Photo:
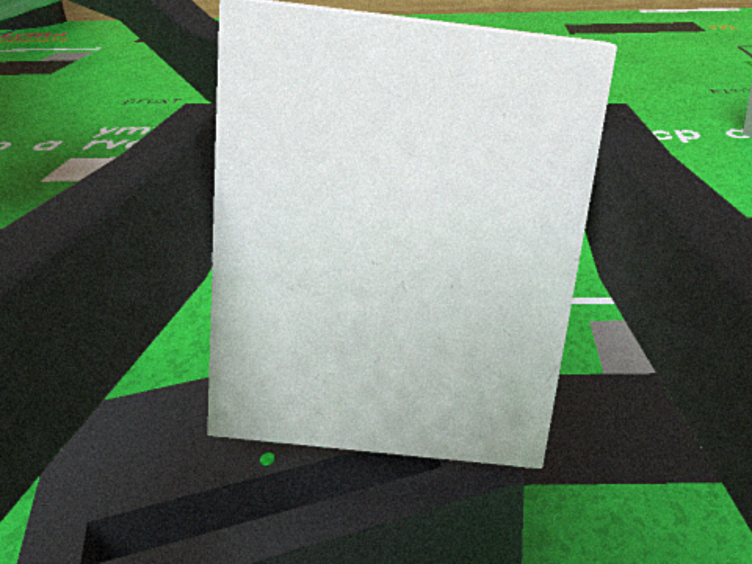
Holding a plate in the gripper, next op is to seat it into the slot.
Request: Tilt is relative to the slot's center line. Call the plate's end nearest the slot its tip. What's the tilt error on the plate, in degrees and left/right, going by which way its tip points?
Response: 11° left
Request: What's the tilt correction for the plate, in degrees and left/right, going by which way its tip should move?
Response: 11° right
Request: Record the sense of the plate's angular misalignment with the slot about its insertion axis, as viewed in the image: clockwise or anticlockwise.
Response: clockwise
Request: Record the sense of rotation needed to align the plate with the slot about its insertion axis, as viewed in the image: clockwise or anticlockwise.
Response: anticlockwise
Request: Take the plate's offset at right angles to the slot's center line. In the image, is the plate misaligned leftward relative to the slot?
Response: No
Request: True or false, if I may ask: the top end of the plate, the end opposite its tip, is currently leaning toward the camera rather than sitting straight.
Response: False
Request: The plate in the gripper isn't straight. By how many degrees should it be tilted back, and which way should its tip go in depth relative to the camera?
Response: 7°, tip away from the camera
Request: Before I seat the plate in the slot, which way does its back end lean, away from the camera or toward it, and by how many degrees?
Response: Away from the camera, by 7 degrees.
